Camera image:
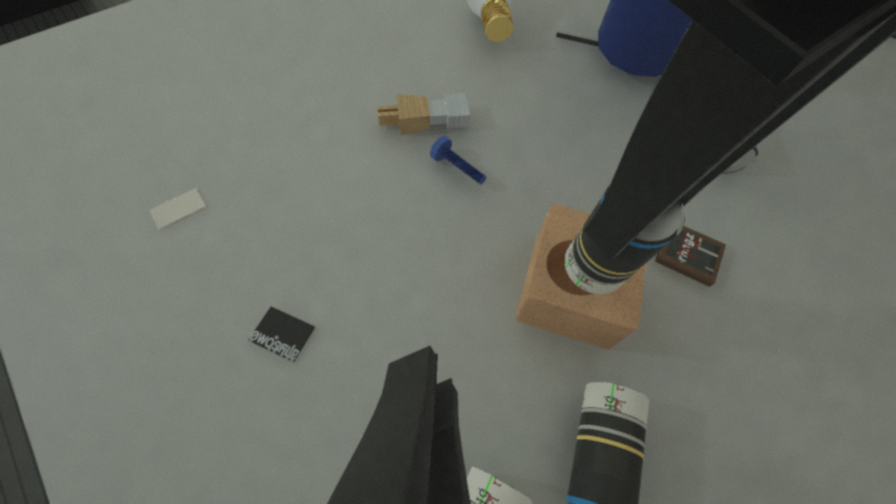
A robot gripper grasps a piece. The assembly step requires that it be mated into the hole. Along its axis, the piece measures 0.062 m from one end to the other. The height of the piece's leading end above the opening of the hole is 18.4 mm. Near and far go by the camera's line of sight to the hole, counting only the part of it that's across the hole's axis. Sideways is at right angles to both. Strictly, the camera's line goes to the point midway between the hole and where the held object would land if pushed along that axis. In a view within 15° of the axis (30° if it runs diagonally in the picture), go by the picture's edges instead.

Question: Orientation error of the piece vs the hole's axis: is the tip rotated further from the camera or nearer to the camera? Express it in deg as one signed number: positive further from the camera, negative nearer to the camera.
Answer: 4
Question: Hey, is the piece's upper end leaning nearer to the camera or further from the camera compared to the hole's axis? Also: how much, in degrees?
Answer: 4° nearer
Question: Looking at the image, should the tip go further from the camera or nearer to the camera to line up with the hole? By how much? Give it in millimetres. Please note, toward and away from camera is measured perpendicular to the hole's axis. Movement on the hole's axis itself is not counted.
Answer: 3.9 mm further
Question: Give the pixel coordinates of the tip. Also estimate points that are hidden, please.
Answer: [595, 264]
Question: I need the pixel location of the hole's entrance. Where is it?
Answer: [577, 266]
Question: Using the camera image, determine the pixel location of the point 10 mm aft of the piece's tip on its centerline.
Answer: [601, 257]
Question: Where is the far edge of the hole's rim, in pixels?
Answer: [592, 245]
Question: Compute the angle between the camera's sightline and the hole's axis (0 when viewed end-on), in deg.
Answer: 32
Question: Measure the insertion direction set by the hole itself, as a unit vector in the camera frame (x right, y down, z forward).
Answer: [-0.04, 0.47, 0.88]
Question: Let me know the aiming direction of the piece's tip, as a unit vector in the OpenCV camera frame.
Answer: [-0.01, 0.40, 0.92]
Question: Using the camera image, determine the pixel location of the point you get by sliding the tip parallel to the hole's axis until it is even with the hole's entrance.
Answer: [584, 278]
